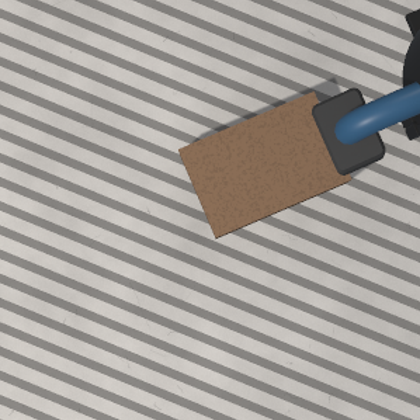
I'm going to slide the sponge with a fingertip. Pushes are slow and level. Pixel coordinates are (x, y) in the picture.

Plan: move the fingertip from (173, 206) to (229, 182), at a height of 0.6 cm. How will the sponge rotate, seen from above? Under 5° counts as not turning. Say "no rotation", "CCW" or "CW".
no rotation
